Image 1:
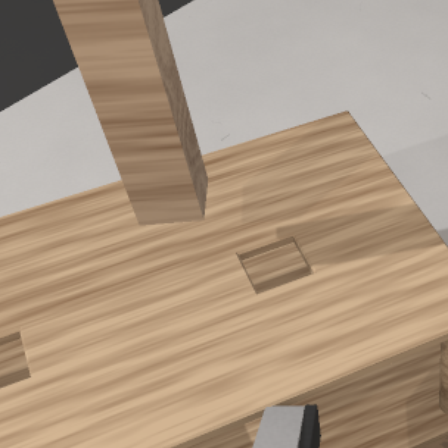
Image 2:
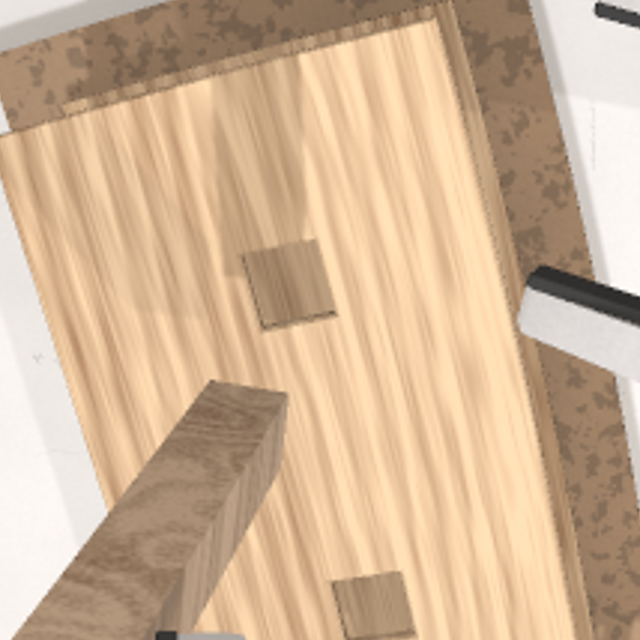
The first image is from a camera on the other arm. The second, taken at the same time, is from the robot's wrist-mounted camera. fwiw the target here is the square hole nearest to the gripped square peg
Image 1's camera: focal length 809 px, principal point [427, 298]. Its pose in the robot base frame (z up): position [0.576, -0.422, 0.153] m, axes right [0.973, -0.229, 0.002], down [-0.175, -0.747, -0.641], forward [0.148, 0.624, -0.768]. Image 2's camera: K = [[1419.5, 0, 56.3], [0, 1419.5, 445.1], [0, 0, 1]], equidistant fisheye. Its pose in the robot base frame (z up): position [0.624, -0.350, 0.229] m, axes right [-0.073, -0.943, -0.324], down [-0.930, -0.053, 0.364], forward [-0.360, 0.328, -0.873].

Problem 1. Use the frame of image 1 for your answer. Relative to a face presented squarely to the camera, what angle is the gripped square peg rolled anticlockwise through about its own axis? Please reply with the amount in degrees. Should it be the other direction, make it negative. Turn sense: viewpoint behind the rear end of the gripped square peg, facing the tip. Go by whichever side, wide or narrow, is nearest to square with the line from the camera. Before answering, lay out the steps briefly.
Across its tip, its midline runs from [143, 204] to [206, 199]
Square to the camera, that would run from [143, 210] to [205, 193]
So it's rolled about 17° clockwise
So: -17

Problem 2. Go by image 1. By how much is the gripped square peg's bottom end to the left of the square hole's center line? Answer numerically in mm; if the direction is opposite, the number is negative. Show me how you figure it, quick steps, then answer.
Tip at [174, 201], square hole at [275, 262]
Gap along the axis ≈ 16.0 mm
Pushed straight in, it lands at [195, 263]
Its miss has a component of 78.3 px to the left
Scale that way ≈ 5.43 px/mm
Offset = 78.3 / 5.43 = 14.4 mm
So: 14.4

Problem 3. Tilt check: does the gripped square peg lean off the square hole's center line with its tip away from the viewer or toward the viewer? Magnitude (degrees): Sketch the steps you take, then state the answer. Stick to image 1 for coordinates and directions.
Tip at [174, 201]
30 mm back along its center line: [124, 48]
If it were straight, that would be at [125, 50]
The difference has a component of 2.5 px away from the viewer
At about 3.77 px/mm, that's 2.5 / 3.77 = 0.7 mm
Its rear end leans asin(0.7 / 30) = 1° that way, so its tip points toward the viewer
So: Toward, 1°

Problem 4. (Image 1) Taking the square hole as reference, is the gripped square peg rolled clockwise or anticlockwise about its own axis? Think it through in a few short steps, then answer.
Across its tip, its midline runs from [143, 204] to [206, 199]
Matched to the square hole, that would run from [144, 211] to [204, 192]
So it's rolled about 21° clockwise
So: Clockwise

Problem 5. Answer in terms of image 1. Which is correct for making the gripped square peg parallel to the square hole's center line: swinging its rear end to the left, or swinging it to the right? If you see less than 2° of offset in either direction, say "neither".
neither

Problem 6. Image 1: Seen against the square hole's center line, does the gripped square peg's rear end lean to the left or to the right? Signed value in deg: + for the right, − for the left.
0
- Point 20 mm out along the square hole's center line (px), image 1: [258, 182]
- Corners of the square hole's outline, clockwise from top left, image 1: [238, 253], [292, 234], [313, 271], [257, 292]
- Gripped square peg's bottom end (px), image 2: [245, 424]
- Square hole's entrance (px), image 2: [287, 285]
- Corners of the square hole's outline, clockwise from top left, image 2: [240, 256], [314, 239], [335, 314], [261, 330]
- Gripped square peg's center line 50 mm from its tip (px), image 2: [134, 597]
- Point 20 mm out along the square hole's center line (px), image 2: [259, 326]
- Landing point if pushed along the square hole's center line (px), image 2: [268, 384]
